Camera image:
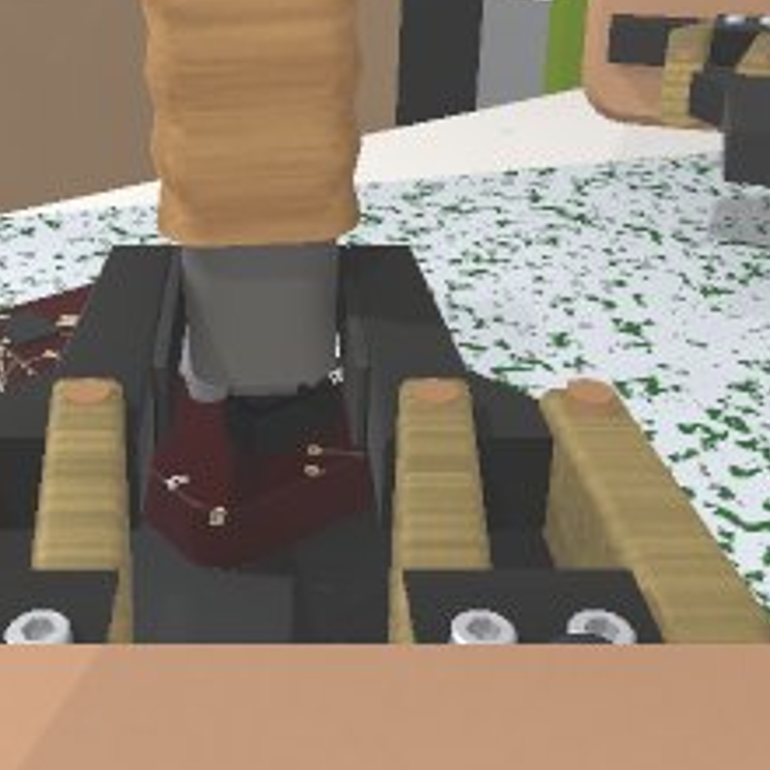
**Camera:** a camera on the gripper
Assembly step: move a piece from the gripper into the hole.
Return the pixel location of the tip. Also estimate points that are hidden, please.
(264, 391)
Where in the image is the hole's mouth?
(282, 391)
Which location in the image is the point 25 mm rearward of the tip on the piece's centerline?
(258, 235)
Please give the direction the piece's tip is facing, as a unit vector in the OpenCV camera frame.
[0.03, 0.88, 0.48]
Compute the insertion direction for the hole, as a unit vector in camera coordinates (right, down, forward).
[0.00, 0.93, 0.36]
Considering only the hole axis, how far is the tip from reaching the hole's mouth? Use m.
0.0013 m
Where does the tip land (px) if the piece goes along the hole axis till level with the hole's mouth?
(264, 399)
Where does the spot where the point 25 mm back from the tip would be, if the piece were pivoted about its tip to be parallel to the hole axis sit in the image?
(264, 224)
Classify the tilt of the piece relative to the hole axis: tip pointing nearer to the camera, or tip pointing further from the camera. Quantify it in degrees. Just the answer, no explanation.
7.2 degrees further
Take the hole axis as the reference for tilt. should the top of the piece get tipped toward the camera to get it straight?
no
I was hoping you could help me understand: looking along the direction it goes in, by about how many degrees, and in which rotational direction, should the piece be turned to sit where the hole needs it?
35.9° counterclockwise
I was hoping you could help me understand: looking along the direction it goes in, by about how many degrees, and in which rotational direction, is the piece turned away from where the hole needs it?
35.9° clockwise
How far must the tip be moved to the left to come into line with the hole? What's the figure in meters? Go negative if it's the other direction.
-0.0025
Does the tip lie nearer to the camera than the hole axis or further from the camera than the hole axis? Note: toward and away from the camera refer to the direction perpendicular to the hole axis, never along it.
nearer
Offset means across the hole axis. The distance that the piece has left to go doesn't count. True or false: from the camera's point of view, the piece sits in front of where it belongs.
True
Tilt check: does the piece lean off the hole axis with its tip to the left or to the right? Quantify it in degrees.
1.7 degrees right
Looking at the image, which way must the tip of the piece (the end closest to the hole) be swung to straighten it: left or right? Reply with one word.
left
